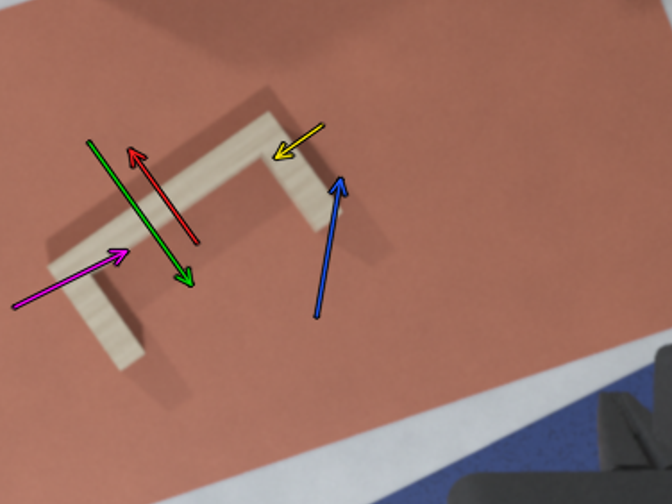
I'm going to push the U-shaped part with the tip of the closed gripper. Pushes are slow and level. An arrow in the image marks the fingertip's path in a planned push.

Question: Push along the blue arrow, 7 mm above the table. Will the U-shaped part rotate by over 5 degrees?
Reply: Yes.

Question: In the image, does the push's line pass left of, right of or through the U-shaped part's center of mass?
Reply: Right of it
